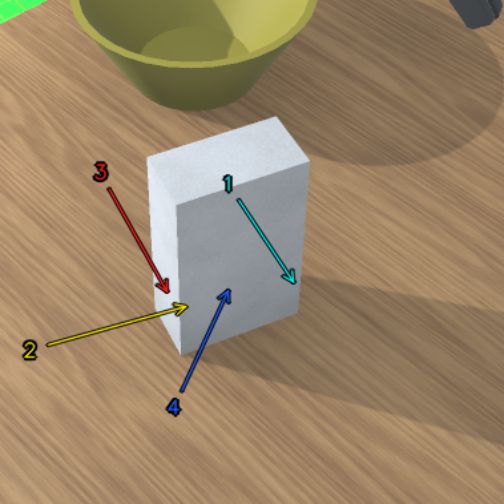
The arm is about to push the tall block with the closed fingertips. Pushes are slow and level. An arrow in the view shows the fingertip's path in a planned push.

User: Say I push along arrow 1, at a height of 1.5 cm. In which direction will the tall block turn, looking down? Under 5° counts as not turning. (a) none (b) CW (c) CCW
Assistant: b
